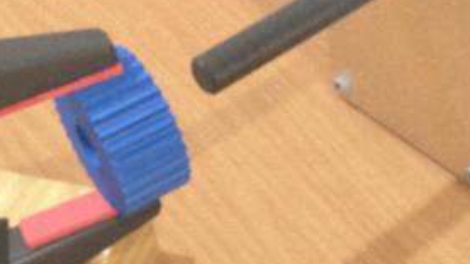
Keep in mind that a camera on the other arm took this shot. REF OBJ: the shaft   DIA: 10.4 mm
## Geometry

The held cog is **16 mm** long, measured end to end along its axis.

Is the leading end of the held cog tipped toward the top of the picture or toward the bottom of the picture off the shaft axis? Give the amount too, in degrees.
Down, 4°

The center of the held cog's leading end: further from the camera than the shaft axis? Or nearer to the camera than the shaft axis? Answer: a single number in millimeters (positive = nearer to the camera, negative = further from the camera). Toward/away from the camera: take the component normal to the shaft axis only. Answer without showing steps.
1.8

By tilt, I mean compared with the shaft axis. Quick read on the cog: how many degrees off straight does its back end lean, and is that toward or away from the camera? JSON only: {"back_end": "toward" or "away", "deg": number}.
{"back_end": "away", "deg": 5}

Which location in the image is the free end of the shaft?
[201, 78]

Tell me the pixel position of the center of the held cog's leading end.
[151, 115]

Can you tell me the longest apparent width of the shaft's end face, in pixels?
35 px

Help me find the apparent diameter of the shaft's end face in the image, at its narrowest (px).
14 px

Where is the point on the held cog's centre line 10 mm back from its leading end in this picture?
[112, 134]

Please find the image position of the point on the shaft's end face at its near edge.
[207, 74]

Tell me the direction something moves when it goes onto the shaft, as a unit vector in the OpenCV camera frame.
[0.73, -0.49, 0.49]

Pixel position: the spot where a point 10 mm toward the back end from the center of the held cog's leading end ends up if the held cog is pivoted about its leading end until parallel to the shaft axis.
[115, 136]

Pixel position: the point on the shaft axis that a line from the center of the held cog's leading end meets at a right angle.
[145, 110]

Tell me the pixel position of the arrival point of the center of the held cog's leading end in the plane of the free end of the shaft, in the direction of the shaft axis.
[207, 82]
